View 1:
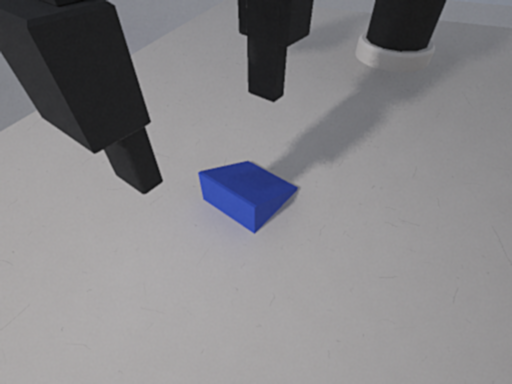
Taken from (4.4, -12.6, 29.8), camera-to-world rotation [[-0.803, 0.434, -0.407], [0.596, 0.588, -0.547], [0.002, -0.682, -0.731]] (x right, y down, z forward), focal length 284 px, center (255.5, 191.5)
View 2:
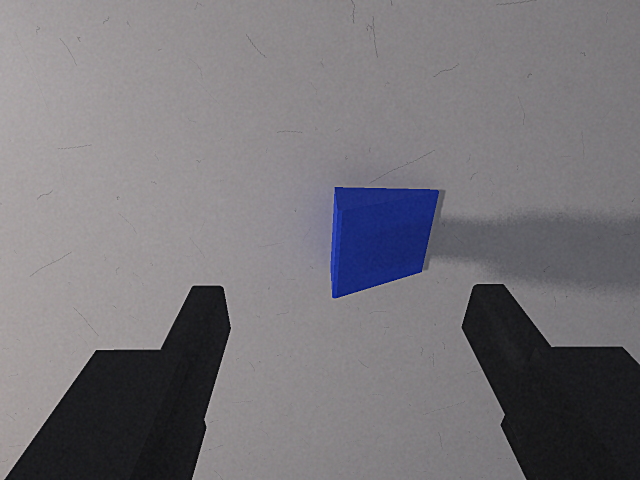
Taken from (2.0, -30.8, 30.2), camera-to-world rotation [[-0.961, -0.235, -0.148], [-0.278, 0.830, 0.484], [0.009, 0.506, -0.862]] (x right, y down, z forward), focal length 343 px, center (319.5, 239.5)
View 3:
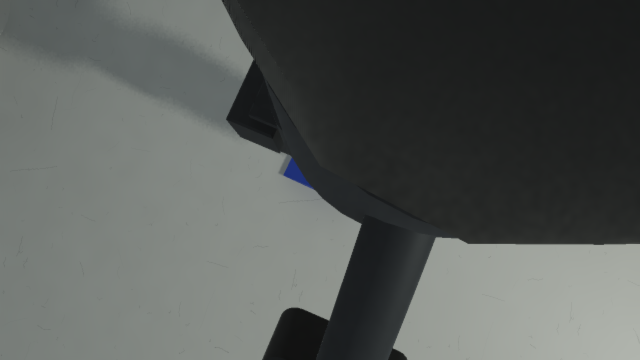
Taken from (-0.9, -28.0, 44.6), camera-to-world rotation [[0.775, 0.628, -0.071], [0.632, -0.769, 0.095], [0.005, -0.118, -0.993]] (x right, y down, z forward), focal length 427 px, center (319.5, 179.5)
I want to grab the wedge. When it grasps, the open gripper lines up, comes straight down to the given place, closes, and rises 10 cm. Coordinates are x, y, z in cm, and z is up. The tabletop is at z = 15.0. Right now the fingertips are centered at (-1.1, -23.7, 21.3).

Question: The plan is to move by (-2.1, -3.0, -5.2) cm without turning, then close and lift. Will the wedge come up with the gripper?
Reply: No

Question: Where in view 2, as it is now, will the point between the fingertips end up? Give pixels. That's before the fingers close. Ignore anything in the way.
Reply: (405, 185)
